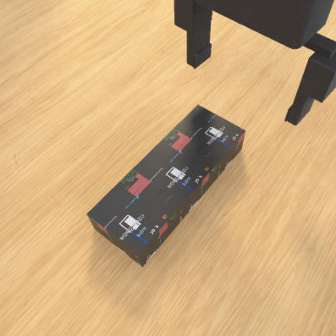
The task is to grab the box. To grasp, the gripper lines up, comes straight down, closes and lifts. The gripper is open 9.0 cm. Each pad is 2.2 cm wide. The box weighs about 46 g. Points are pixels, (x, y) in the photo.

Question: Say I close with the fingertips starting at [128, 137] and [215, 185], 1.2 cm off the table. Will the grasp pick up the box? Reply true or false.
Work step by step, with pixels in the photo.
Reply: Way in: clear.
The fingers overlap it by 1.5 cm from their tips.
Width at the pads: 5.0 cm
Once gripped, the pads press on it head-on.
Weight: about 46 g
Center of mass: [173, 177], 1.4 cm horizontally from the middle of where it's gripped
The pads can hold that.
Answer: true
